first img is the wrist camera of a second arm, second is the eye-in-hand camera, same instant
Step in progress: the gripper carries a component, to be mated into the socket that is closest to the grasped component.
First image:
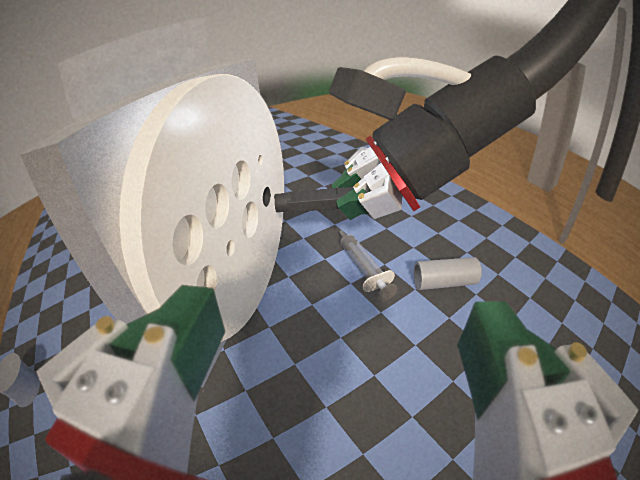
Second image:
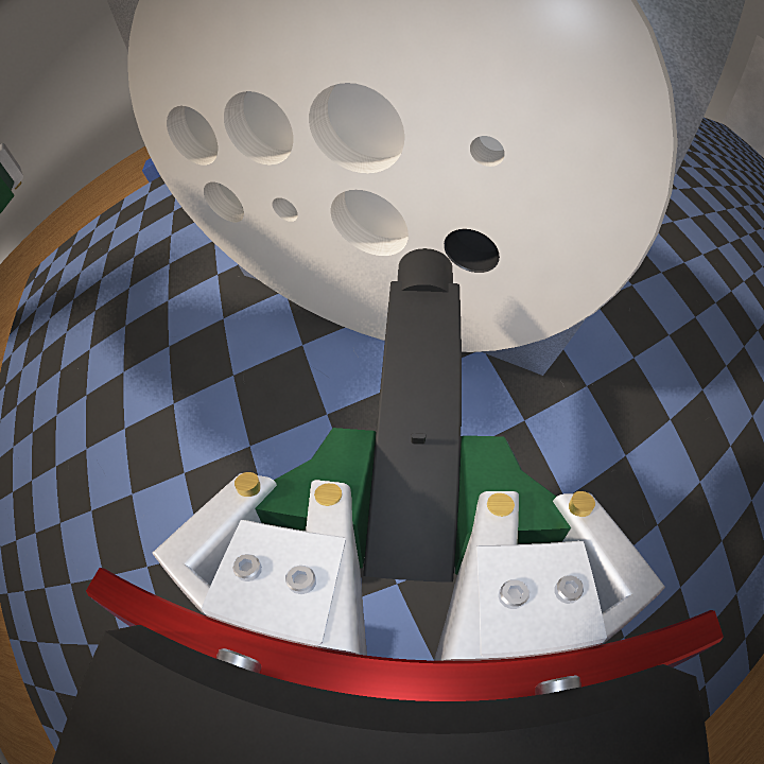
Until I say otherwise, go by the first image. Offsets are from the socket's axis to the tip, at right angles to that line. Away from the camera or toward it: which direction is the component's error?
Toward the camera.

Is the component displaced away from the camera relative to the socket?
No

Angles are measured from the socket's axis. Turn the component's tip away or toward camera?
away

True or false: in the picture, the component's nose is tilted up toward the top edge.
False

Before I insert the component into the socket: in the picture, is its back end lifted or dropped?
Lifted
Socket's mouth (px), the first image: (266, 196)
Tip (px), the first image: (275, 203)
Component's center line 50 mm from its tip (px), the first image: (337, 198)
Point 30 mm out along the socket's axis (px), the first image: (300, 198)
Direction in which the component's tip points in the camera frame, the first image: [-1.00, 0.08, -0.05]
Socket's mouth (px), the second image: (471, 251)
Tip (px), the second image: (425, 266)
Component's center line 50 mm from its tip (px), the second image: (417, 445)
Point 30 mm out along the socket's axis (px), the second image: (437, 329)
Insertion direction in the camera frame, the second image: [0.41, -0.85, 0.34]
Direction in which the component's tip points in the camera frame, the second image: [0.08, -0.93, 0.37]
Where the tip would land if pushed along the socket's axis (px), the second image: (438, 240)
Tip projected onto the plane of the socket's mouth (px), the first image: (262, 202)
